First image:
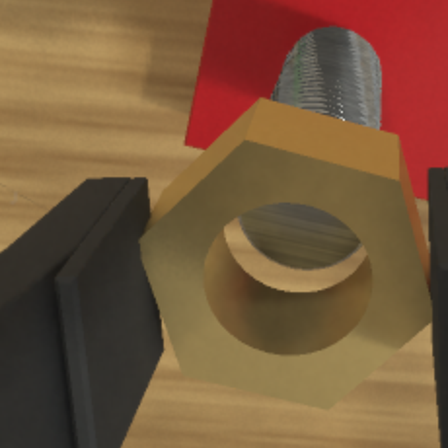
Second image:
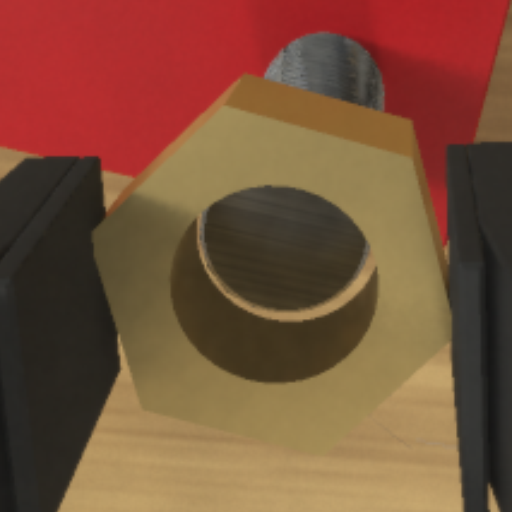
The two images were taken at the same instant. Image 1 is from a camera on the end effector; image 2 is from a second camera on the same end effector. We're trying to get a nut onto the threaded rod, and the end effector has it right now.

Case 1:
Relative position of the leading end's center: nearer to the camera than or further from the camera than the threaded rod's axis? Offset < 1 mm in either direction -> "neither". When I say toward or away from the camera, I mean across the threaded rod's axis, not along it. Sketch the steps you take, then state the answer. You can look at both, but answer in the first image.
The first image: leading end at (299, 224), threaded rod at (306, 208)
The second image: leading end at (289, 233), threaded rod at (285, 234)
Let g be the gap along the axis, d the offset away from the first image's camera, and s the offset to the right in the first image
s ≈ -0.5 mm
In the first image it looks 2.4 mm out along the axis: 0.37 g + 0.93 d = 2.4
In the second image it looks -0.2 mm out along the axis: 0.33 g - 0.94 d + 0.06 s = -0.2
Solving: g = 3.2 mm, d = 1.3 mm
Answer: Further
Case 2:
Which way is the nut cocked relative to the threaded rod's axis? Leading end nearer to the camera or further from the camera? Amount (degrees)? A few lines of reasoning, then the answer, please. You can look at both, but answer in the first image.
If it were straight, the nut would be seen about 23° from end-on
It's seen about 24° from end-on
Its back end leans 24 - 23 = 1° further from the camera, so its leading end points nearer to the camera
Answer: Nearer, 1°
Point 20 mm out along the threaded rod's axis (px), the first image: (294, 268)
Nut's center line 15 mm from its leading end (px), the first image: (289, 273)
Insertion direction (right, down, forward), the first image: [-0.04, -0.30, 0.95]
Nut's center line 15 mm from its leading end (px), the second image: (276, 279)
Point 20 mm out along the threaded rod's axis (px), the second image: (267, 300)
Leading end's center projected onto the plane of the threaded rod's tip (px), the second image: (291, 224)
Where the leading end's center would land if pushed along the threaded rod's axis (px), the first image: (300, 215)
